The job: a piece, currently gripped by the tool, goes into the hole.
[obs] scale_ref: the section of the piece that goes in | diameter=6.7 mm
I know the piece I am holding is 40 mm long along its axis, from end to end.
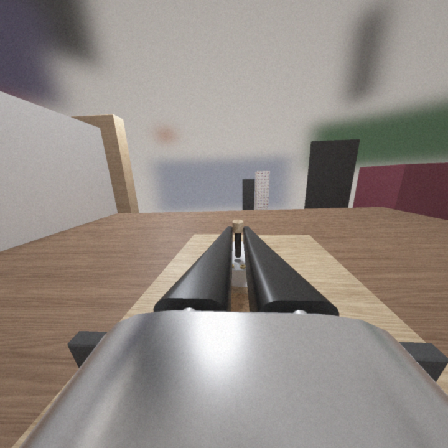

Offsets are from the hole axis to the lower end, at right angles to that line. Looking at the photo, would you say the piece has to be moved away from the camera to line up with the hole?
No
